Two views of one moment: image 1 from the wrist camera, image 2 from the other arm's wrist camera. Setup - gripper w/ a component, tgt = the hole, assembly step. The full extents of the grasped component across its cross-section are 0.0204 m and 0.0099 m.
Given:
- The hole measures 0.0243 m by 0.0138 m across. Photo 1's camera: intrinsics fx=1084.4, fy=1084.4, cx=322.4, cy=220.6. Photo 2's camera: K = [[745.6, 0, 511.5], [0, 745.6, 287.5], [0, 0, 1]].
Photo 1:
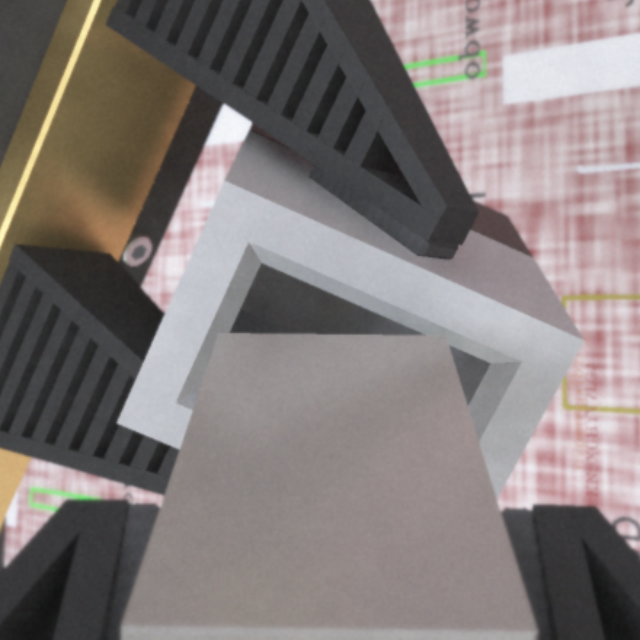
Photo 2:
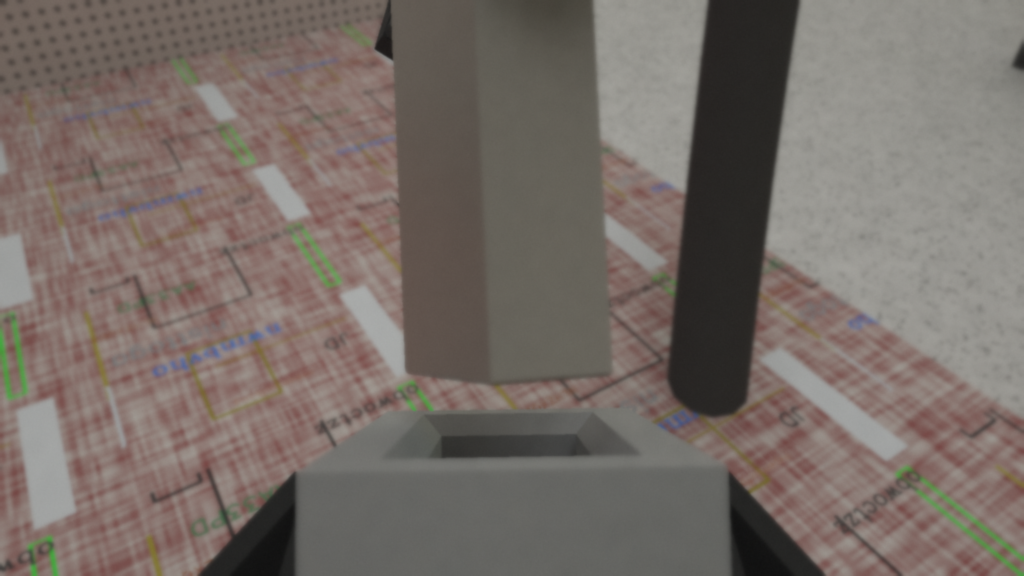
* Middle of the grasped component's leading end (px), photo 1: (331, 385)
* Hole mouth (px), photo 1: (347, 382)
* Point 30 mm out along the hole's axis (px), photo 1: (350, 553)
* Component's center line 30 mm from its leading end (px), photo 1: (329, 555)
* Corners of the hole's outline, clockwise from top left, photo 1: (259, 268), (493, 371), (430, 490), (202, 393)
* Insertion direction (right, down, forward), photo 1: [0.02, -0.25, 0.97]
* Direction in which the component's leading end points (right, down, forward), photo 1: [0.01, -0.22, 0.98]
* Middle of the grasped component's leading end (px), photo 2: (497, 375)
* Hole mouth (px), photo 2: (509, 430)
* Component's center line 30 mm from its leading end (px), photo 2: (481, 24)
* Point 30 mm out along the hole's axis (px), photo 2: (505, 89)
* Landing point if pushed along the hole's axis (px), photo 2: (497, 434)
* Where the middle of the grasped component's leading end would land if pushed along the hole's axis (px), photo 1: (331, 364)
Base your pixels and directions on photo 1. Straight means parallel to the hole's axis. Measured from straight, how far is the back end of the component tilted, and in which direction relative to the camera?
1.9°, toward the camera
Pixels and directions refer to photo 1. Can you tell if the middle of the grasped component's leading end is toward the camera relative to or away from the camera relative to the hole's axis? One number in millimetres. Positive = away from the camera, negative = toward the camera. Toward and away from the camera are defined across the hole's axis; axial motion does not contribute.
-1.8
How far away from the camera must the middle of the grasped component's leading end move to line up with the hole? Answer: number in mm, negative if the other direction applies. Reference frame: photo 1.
1.8
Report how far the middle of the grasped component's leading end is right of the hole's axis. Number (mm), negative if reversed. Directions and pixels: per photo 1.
-1.5
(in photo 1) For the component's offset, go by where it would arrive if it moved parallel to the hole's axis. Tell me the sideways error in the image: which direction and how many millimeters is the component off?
Left, 1.5 mm
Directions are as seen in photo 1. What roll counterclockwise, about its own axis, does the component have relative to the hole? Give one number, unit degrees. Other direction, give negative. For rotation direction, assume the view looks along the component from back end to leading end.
24.1
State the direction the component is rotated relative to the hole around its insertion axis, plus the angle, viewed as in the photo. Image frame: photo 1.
counterclockwise, 24.1°
